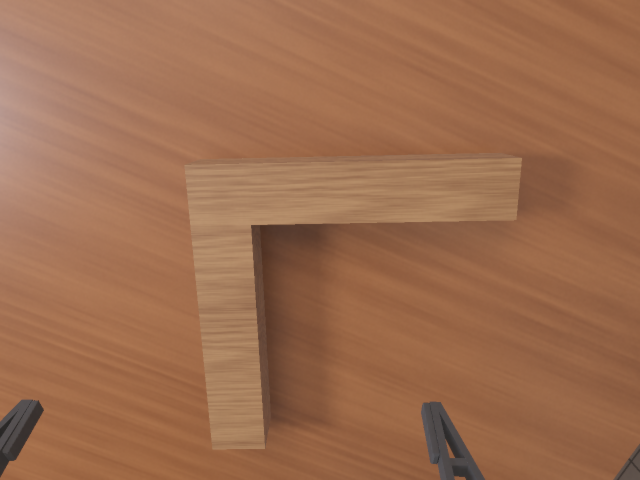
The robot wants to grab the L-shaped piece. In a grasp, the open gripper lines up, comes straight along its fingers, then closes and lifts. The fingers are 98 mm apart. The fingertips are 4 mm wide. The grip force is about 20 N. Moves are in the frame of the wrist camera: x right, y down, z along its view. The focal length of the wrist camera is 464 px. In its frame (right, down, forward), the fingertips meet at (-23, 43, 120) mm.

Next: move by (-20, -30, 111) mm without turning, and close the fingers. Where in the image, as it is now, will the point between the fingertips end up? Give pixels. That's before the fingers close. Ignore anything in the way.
(233, 265)

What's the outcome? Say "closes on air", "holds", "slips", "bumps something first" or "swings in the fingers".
holds

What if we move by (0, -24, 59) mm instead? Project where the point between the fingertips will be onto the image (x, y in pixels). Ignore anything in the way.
(260, 287)

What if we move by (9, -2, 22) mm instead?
(274, 372)

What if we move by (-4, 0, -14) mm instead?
(200, 427)

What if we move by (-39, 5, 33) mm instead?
(132, 385)

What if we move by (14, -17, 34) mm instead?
(291, 318)

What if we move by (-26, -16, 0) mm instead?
(130, 342)
